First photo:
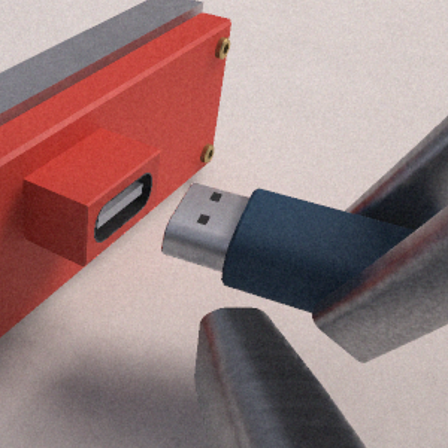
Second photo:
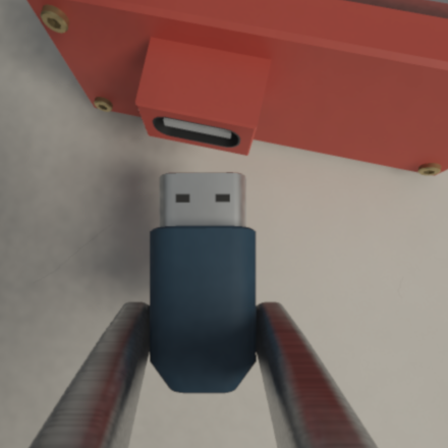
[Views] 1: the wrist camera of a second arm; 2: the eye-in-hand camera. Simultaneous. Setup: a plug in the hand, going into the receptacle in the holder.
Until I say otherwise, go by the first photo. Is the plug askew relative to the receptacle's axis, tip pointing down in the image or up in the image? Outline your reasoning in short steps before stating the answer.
Tip at [177, 216]
30 mm back along its center line: [343, 265]
If it were straight, that would be at [335, 279]
The difference has a component of 17.3 px up in the image
At about 5.9 px/mm, that's 17.3 / 5.9 = 2.9 mm
Its tail end leans asin(2.9 / 30) = 6° that way, so its tip points down in the image
So: down

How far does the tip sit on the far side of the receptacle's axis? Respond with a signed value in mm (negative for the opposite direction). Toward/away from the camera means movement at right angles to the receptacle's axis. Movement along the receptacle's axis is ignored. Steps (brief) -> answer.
The first photo: tip at [177, 216], receptacle at [124, 206]
The second photo: tip at [202, 177], receptacle at [196, 132]
Let g be the gap along the axis, d the offset away from the first photo's camera, and s the offset downward in the first photo
s ≈ -2.1 mm
In the first photo it looks 9.9 mm out along the axis: 0.9 g + 0.43 d = 9.9
In the second photo it looks 3.5 mm across the axis (right is positive): 0.87 d - 0.49 s = 3.5
Solving: g = 9.6 mm, d = 2.8 mm
So: 2.8

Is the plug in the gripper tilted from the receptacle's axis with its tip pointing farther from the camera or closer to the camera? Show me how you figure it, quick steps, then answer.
If it were straight, the plug would be seen about 69° from end-on
It's seen about 80° from end-on
Its tail end leans 80 - 69 = 11° farther from the camera, so its tip points closer to the camera
So: closer

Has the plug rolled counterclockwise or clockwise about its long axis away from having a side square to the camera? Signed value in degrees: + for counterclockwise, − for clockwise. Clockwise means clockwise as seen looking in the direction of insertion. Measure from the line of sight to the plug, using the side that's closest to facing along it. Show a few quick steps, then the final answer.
Across its tip, its midline runs from [174, 233] to [180, 199]
Square to the camera, that would run from [171, 236] to [183, 197]
So it's rolled about 34° counterclockwise
So: 34
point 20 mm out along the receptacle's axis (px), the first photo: [219, 245]
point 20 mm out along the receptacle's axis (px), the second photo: [176, 220]
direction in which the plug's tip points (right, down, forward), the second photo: [0.00, -1.00, 0.02]
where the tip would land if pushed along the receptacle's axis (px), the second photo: [212, 136]
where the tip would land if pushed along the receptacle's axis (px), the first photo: [134, 199]
